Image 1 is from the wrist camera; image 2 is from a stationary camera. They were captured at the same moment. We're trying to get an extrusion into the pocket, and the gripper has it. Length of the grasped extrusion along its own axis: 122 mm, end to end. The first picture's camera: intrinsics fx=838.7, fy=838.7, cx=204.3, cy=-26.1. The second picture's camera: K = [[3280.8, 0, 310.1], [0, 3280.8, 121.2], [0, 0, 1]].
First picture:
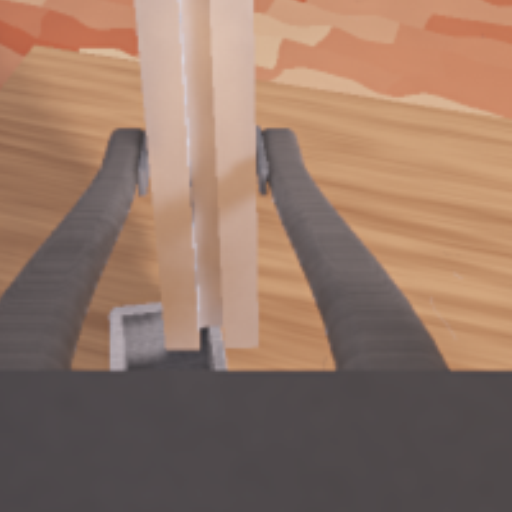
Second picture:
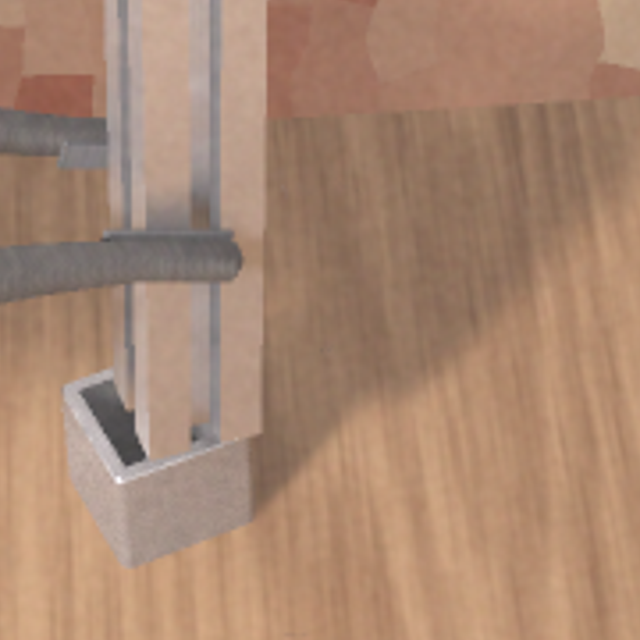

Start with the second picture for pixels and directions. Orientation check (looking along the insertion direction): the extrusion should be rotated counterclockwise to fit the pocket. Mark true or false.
True
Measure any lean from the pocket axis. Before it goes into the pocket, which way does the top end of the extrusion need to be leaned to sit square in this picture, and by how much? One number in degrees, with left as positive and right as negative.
2°
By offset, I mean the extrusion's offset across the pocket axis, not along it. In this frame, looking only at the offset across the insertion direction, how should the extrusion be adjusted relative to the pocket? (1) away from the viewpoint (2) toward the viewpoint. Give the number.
1
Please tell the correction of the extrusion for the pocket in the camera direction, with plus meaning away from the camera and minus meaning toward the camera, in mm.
+9.3 mm
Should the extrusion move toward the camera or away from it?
away
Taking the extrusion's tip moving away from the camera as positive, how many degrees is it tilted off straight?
-2°
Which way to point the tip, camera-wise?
Away from the camera.
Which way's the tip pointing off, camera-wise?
Toward the camera.
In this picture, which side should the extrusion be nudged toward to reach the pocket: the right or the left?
It should be nudged toward the left.
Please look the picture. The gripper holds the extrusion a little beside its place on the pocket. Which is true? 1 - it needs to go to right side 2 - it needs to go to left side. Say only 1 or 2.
2
